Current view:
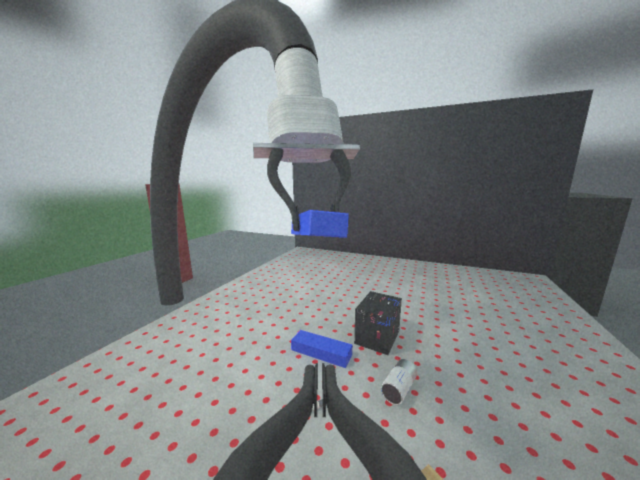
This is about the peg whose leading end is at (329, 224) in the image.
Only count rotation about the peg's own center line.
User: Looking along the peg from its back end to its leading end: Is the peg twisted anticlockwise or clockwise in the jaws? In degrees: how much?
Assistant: Anticlockwise, 8°
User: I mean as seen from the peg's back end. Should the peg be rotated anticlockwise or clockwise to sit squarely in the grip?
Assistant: Clockwise
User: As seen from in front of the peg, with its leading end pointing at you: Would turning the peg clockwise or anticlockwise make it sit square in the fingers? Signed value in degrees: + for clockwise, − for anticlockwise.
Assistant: -8
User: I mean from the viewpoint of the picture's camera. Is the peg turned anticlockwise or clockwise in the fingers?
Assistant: Clockwise
